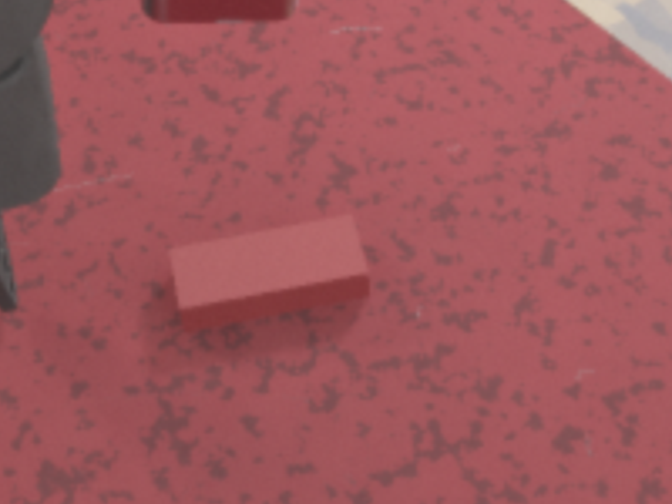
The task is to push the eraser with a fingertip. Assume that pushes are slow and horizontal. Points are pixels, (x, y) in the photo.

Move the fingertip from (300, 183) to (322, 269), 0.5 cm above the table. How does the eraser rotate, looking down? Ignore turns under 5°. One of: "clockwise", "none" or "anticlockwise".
clockwise
